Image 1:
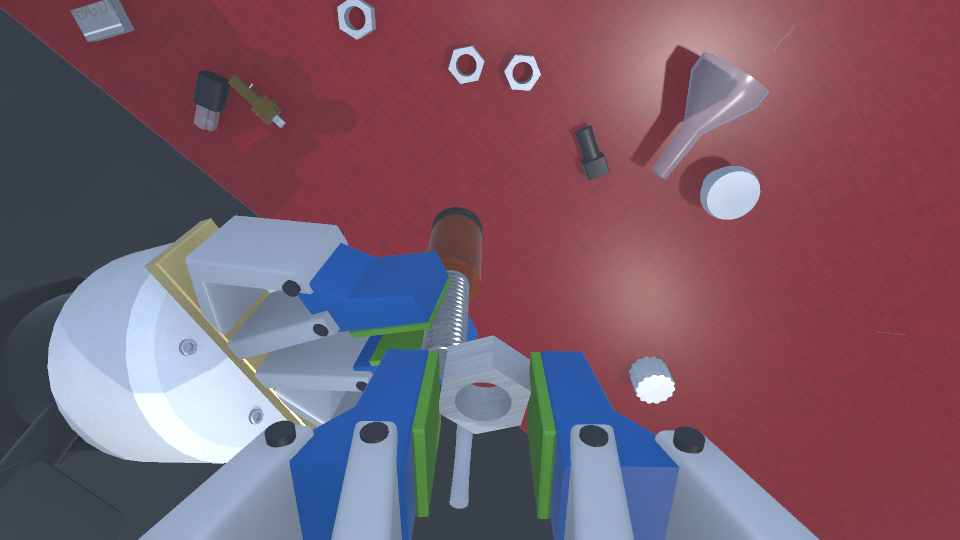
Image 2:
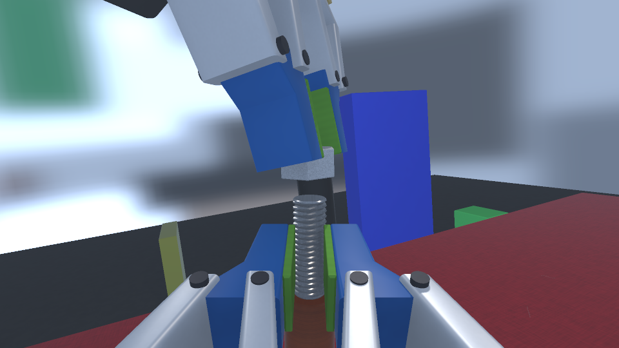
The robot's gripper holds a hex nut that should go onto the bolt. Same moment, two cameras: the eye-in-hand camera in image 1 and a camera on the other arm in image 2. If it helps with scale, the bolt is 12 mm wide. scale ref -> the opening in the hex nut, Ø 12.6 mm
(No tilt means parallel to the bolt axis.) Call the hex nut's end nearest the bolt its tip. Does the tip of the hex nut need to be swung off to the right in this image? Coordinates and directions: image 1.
No.
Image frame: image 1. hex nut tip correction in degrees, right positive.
-2
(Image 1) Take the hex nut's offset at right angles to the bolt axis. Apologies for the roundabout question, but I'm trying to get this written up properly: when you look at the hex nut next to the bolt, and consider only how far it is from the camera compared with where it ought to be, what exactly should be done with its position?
Move it farther from the camera
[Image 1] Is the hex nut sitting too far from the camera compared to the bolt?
No
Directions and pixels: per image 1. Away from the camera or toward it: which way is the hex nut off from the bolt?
toward
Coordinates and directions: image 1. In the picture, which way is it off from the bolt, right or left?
right
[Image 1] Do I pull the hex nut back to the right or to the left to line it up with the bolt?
left
